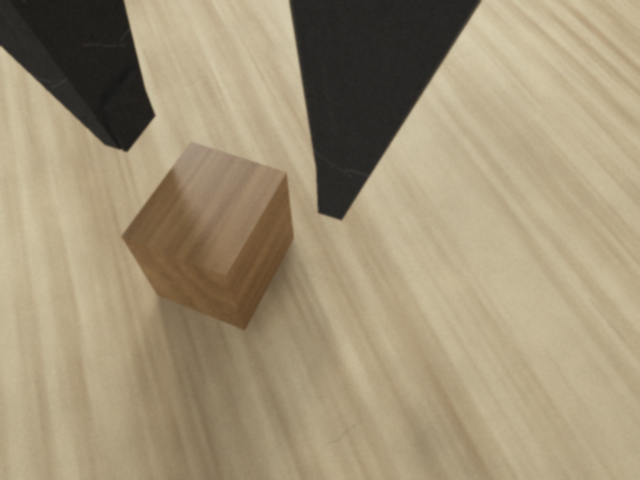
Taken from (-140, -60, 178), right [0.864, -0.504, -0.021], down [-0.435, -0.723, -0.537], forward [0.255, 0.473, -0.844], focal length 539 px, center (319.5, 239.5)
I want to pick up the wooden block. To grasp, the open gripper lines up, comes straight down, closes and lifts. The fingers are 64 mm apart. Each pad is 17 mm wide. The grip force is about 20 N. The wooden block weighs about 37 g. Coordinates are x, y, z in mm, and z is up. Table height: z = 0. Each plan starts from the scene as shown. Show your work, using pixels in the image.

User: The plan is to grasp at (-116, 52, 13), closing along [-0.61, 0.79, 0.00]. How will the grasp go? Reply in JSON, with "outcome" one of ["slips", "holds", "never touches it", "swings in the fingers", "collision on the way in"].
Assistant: Open fingertips: (158, 206) and (313, 259)
Their height above the table: 13 mm
Way in: clear.
The fingers overlap it by 27 mm from their tips.
Width at the pads: 36 mm
Once gripped, the pads press on it head-on.
Weight: about 37 g
Center of mass: (218, 237), 8 mm horizontally from the middle of where it's gripped
The pads can hold that.
Answer: {"outcome": "holds"}

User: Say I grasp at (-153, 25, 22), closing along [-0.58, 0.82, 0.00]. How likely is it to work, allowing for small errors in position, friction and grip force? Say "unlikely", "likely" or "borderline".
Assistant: Open fingertips: (76, 291) and (247, 368)
Their height above the table: 22 mm
Way in: clear.
Between the pads: nothing. They close 8 mm to the side of it.
Answer: unlikely
